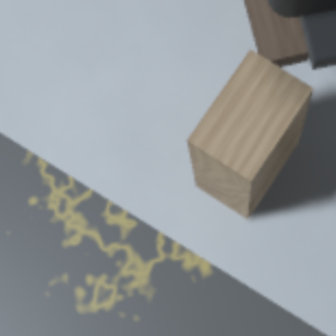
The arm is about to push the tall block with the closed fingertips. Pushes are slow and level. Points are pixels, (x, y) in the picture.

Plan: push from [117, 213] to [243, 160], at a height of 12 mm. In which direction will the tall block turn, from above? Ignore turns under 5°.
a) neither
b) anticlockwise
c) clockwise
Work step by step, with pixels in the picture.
In the picture, it goes mostly right.
The center of mass is at [248, 142]. Projected to the push's height, it's at [247, 159].
The push's line passes through the center of mass.
Pushing right, through the center of mass, slides it with almost no turn.
Answer: a
